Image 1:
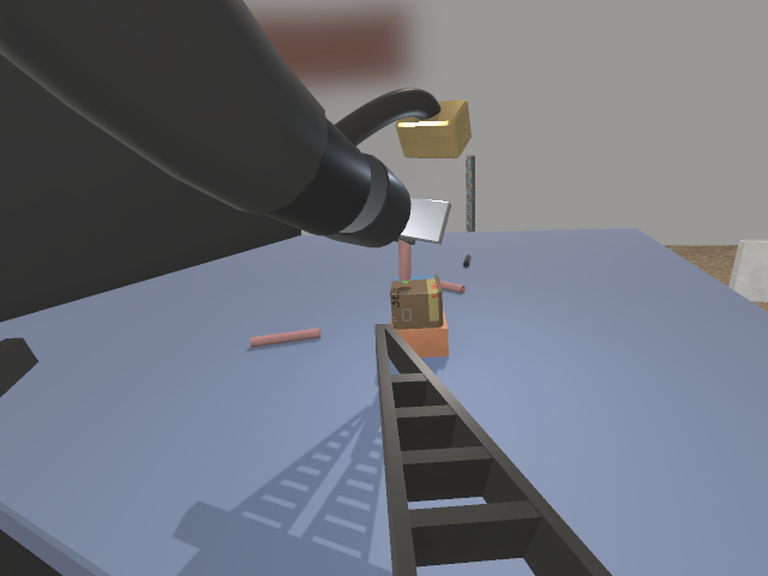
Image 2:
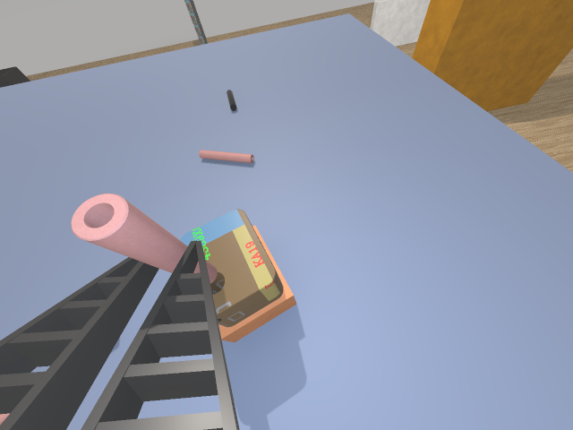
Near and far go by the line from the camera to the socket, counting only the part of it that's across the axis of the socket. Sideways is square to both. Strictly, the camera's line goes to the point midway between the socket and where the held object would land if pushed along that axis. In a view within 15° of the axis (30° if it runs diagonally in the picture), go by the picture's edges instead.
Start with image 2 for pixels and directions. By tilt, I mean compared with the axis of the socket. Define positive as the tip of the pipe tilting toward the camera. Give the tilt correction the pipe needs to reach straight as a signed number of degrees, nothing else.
13

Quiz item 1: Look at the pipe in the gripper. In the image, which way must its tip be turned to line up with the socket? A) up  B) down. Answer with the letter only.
B

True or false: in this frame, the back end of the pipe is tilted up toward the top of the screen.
False

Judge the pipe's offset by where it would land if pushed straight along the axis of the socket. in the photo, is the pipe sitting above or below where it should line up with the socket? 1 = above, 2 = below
1

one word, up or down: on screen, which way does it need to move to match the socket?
down

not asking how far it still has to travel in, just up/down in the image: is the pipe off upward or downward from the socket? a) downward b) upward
b
